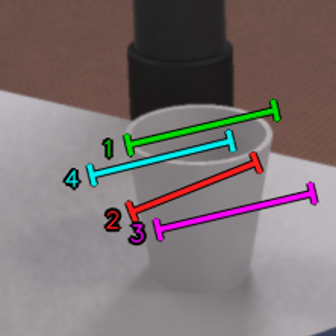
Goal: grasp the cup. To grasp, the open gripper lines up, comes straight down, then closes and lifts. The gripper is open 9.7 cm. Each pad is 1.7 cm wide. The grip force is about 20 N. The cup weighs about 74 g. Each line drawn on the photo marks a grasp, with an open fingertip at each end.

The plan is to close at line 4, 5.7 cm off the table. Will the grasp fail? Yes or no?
Yes
